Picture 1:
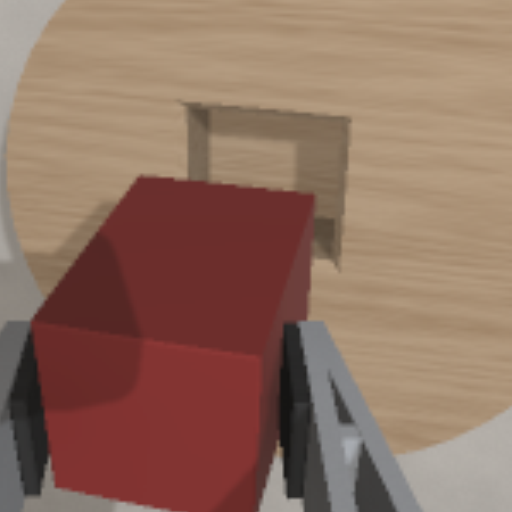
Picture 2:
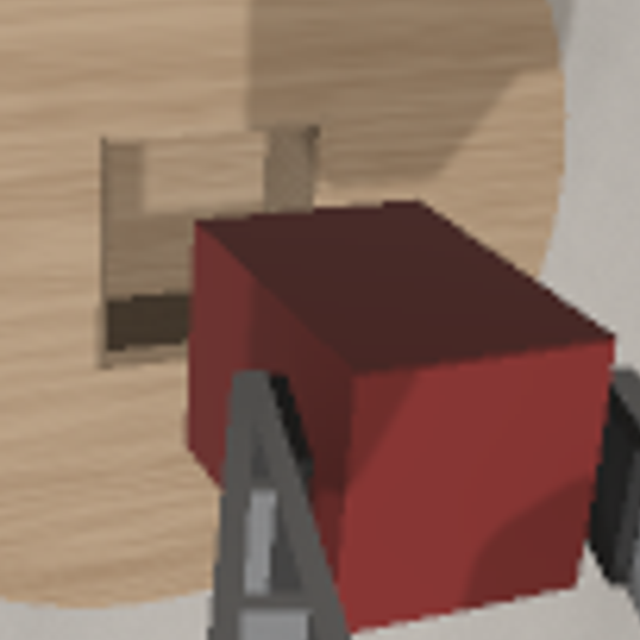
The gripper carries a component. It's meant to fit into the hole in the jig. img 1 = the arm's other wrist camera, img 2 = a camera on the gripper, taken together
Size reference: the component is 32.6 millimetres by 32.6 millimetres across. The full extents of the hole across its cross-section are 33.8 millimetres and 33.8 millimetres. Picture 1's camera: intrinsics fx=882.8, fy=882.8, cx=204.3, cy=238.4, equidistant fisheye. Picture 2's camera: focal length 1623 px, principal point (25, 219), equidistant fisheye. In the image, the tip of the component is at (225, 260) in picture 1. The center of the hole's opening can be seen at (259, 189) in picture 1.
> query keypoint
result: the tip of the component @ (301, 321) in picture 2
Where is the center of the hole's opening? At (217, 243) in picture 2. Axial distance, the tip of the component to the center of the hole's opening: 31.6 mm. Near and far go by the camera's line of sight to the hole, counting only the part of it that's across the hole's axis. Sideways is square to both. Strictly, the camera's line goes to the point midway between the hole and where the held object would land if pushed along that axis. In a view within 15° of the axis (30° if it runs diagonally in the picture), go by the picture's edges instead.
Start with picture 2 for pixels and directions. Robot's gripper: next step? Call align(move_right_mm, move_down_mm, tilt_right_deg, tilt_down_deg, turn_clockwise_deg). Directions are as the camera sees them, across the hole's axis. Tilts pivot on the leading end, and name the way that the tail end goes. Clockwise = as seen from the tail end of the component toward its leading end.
align(-0.1, 0.0, 0, 0, 0)
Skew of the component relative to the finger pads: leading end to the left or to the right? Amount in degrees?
14 degrees left
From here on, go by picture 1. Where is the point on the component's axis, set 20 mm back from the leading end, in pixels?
(198, 319)
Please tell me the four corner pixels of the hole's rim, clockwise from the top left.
(184, 110), (340, 125), (330, 265), (186, 246)
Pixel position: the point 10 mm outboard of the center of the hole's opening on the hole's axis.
(250, 209)
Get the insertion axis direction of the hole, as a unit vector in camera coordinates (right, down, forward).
[0.25, -0.47, 0.84]
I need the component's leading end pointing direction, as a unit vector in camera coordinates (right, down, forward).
[0.25, -0.47, 0.84]
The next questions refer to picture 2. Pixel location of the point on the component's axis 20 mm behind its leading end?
(364, 381)
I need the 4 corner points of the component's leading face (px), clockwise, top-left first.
(195, 221), (413, 201), (394, 411), (187, 440)
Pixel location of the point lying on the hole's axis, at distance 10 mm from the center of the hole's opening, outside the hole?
(241, 266)
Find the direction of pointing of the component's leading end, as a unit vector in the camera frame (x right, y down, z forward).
[-0.25, -0.32, 0.91]
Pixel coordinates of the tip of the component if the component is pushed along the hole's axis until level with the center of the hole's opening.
(218, 243)
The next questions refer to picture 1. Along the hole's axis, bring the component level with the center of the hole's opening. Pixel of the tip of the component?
(259, 189)
